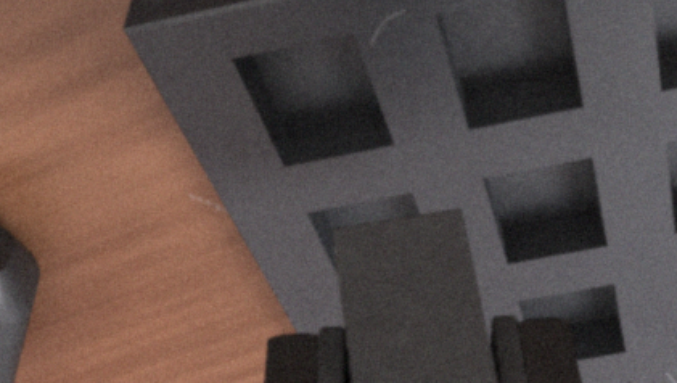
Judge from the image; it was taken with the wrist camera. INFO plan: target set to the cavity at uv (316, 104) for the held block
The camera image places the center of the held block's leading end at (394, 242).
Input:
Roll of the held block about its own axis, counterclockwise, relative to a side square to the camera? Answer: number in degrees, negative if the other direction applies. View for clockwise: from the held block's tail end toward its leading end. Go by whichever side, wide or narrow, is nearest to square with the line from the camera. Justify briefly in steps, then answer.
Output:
Across its leading end, its midline runs from (334, 252) to (454, 233)
Square to the camera, that would run from (334, 253) to (454, 231)
So it's rolled about 4° clockwise
=> -4

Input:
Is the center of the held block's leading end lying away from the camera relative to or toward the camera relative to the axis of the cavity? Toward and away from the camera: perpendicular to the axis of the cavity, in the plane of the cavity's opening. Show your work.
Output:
Leading end at (394, 242), cavity at (316, 104)
Gap along the axis ≈ 12.8 mm
Pushed straight in, it lands at (390, 137)
Its miss has a component of 34.4 px away from the camera
Scale that way ≈ 7.15 px/mm
Offset = 34.4 / 7.15 = 4.8 mm
=> Away

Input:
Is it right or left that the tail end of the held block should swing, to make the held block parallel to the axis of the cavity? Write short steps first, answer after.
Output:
Leading end at (394, 242)
10 mm back along its center line: (414, 358)
If it were straight, that would be at (399, 343)
The difference has a component of 16.3 px right
At about 12.06 px/mm, that's 16.3 / 12.06 = 1.4 mm
Its tail end leans asin(1.4 / 10) = 8° that way, so its leading end points left
=> Left

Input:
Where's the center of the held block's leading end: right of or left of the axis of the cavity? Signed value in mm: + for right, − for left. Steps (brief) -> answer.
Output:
Leading end at (394, 242), cavity at (316, 104)
Gap along the axis ≈ 12.8 mm
Pushed straight in, it lands at (390, 137)
Its miss has a component of 73.1 px right
Scale that way ≈ 10.21 px/mm
Offset = 73.1 / 10.21 = 7.2 mm
=> 7.2

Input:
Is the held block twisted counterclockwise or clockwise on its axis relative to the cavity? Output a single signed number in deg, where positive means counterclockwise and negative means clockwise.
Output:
-13

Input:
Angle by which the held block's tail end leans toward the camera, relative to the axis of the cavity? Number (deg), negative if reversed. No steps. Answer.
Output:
-21

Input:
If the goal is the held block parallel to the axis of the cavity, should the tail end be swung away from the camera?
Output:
No

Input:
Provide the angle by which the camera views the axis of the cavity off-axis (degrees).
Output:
45°

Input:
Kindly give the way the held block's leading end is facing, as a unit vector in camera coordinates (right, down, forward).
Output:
[-0.17, -0.86, 0.49]
